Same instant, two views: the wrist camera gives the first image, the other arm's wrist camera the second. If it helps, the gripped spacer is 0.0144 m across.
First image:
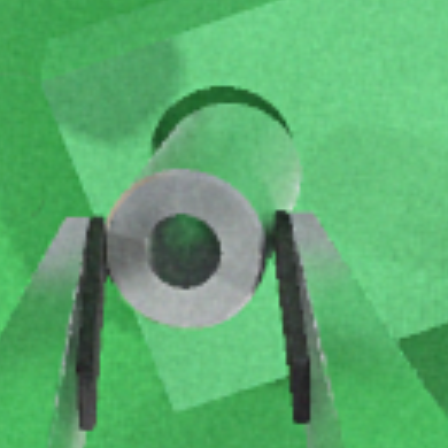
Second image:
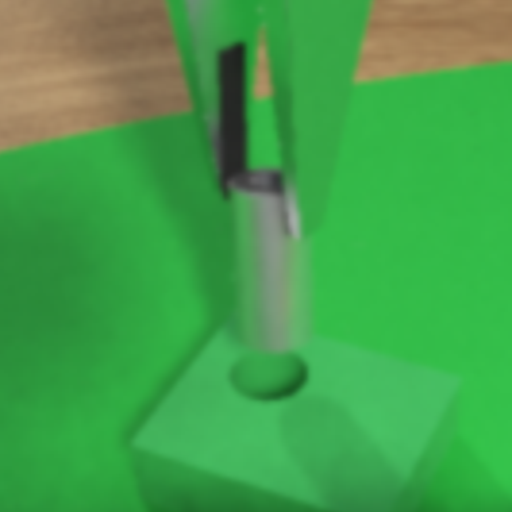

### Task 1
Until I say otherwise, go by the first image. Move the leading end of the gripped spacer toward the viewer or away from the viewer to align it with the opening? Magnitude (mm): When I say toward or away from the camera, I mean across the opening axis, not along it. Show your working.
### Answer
The first image: tip at (230, 173), opening at (222, 154)
The second image: tip at (275, 334), opening at (269, 373)
Let g be the gap along the axis, d the offset away from the first image's camera, and s the offset to the right in the first image
s ≈ 0.7 mm
In the first image it looks 1.9 mm out along the axis: 0.35 g + 0.94 d = 1.9
In the second image it looks 7.3 mm out along the axis: 0.75 g - 0.48 d - 0.46 s = 7.3
Solving: g = 9.3 mm, d = -1.4 mm
Final answer: Away, 1.4 mm
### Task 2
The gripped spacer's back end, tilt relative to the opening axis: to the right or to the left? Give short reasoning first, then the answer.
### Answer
Tip at (230, 173)
30 mm back along its center line: (183, 250)
If it were straight, that would be at (240, 297)
The difference has a component of 52.5 px to the left
At about 11.57 px/mm, that's 52.5 / 11.57 = 4.5 mm
Its back end leans asin(4.5 / 30) = 9° that way, so its tip points to the right
Final answer: Left
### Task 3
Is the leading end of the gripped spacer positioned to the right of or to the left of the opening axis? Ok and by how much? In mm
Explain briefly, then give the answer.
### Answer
Tip at (230, 173), opening at (222, 154)
Gap along the axis ≈ 9.3 mm
Pushed straight in, it lands at (227, 141)
Its miss has a component of 6.9 px to the right
Scale that way ≈ 9.51 px/mm
Offset = 6.9 / 9.51 = 0.7 mm
Final answer: Right, 0.7 mm
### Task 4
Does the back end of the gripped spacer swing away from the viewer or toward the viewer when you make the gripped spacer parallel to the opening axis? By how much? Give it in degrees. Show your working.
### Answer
Tip at (230, 173)
30 mm back along its center line: (183, 250)
If it were straight, that would be at (240, 297)
The difference has a component of 48.2 px toward the viewer
At about 10.57 px/mm, that's 48.2 / 10.57 = 4.6 mm
Its back end leans asin(4.6 / 30) = 9° that way, so its tip points away from the viewer
Final answer: Away, 9°
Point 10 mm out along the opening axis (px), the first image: (224, 189)
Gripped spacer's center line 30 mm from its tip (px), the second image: (270, 181)
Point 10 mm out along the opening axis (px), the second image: (267, 333)
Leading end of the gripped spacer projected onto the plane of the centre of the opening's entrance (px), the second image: (276, 371)
